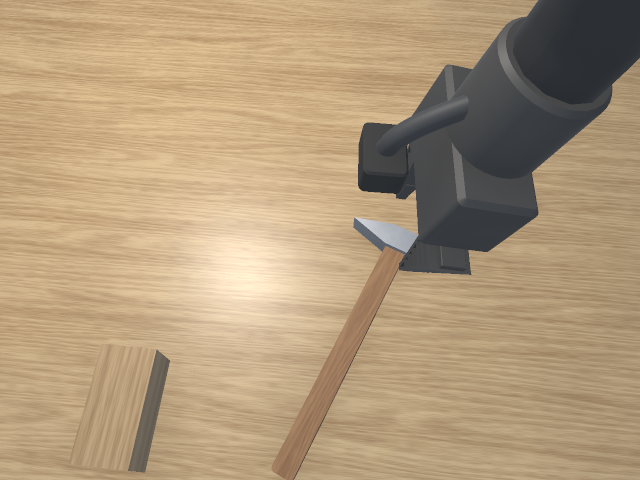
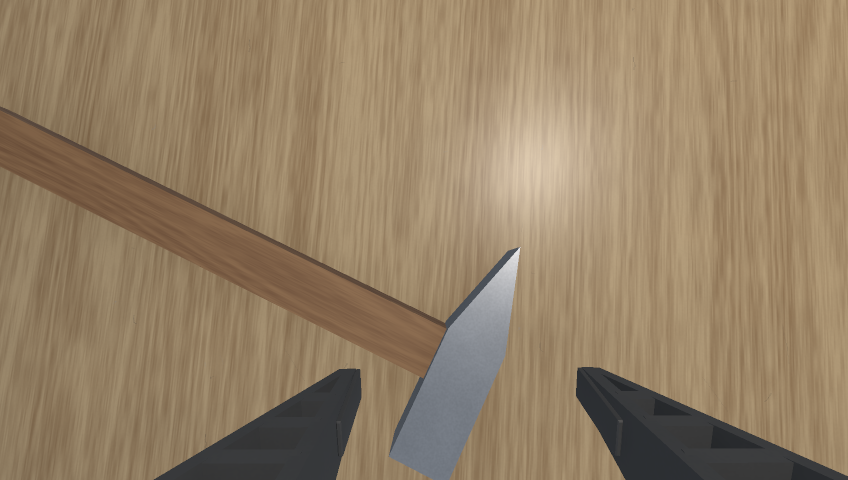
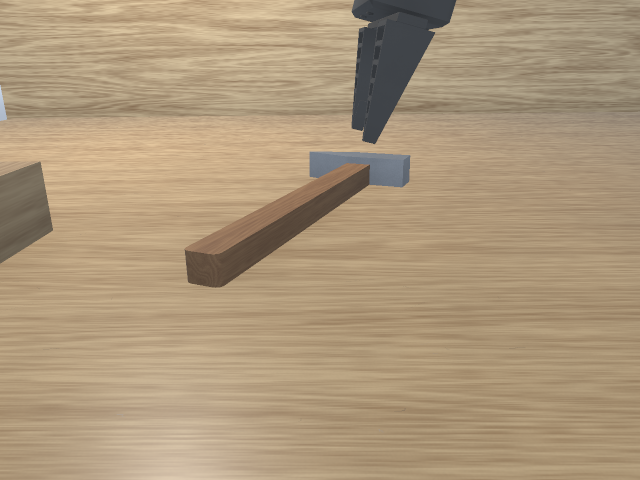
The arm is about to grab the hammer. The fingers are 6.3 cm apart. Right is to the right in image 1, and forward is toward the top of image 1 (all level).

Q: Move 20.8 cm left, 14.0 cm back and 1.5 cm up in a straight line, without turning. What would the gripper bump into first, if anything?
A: Nothing
